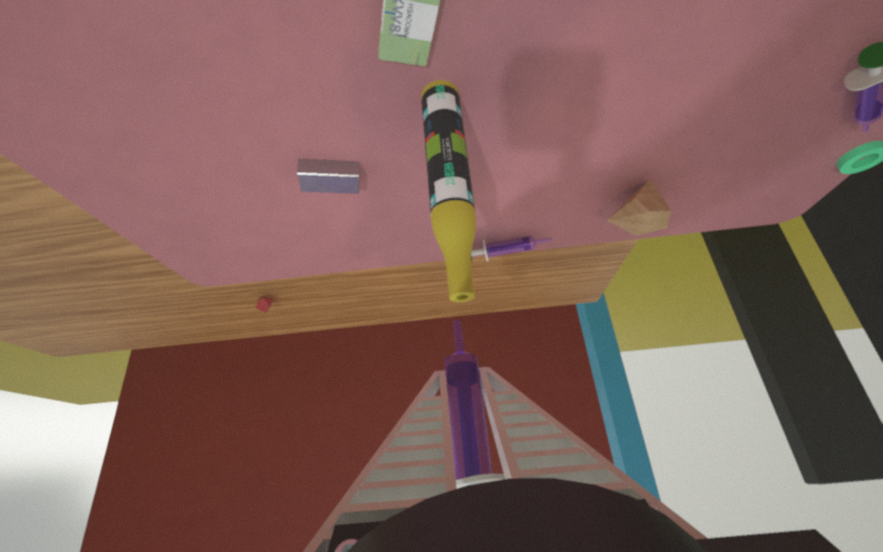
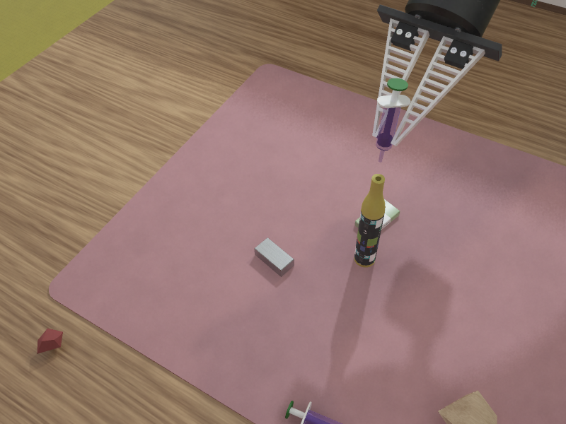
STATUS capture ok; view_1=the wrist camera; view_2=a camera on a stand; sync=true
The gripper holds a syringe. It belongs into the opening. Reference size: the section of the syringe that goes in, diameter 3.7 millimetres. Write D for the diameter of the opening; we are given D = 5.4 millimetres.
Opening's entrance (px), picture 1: (462, 297)
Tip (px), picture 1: (456, 321)
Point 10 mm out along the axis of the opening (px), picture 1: (464, 318)
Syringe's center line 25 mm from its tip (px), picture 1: (462, 379)
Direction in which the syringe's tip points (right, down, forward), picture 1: [-0.07, -0.83, 0.56]
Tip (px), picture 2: (380, 161)
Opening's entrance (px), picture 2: (378, 178)
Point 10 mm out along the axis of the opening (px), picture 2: (379, 170)
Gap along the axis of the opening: 13.7 mm
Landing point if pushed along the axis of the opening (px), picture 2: (378, 171)
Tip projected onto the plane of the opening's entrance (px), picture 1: (453, 291)
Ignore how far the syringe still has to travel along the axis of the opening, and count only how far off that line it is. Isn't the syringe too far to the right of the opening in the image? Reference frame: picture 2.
No
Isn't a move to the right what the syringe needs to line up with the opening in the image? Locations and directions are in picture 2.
Yes
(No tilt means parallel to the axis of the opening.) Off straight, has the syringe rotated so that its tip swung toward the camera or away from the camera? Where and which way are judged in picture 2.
Toward the camera
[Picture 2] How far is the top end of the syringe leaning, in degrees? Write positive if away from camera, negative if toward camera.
+7°
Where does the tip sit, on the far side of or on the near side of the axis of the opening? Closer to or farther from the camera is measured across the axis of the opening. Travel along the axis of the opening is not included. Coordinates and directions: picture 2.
Far side
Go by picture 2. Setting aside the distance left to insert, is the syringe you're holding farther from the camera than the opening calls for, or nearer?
Farther
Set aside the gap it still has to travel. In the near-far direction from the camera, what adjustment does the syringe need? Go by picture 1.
Move it farther from the camera.
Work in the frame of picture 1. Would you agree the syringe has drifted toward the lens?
Yes
